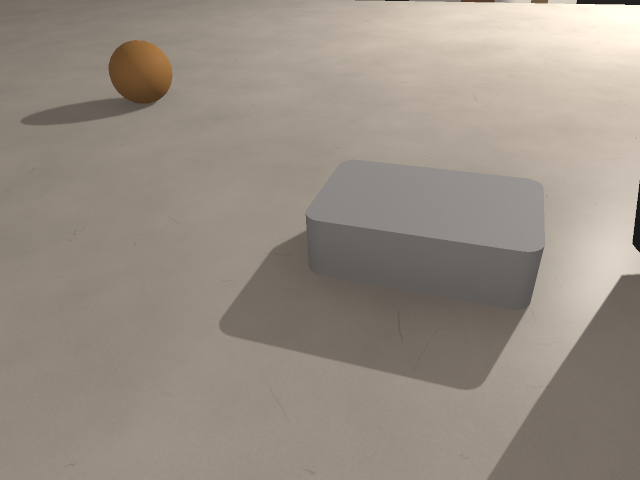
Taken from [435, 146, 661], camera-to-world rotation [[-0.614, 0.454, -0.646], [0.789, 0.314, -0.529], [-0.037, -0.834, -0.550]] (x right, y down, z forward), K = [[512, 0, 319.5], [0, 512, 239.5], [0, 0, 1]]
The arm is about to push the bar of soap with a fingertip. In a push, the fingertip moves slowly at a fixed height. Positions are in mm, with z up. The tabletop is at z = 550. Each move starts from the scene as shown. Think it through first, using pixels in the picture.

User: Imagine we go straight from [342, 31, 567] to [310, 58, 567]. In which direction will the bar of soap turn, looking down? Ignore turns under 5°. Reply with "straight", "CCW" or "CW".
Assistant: Center of mass: [424, 225]
Path: [231, 242] to [349, 224]
The line of the push goes through the center of mass.
That leaves almost no lever to turn it.
Answer: straight

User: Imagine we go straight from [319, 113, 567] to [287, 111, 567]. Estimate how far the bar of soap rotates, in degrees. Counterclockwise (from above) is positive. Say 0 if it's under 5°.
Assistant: Center of mass: [424, 225]
Path: [494, 295] to [527, 241]
Looking along the push, its line passes 36 mm right of the center of mass.
Pushing on the right turns it counterclockwise.
Answer: 25

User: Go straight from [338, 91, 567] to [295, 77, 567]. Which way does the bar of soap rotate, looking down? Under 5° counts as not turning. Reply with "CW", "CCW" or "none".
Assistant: Center of mass: [424, 225]
Path: [390, 302] to [419, 220]
Looking along the push, its line passes 1 mm left of the center of mass.
That leaves almost no lever to turn it.
Answer: none

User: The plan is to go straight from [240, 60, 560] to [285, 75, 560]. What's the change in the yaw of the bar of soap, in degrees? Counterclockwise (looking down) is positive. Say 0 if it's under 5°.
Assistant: Center of mass: [424, 225]
Path: [446, 168] to [428, 222]
Looking along the push, its line passes 1 mm left of the center of mass.
That leaves almost no lever to turn it.
Answer: 0
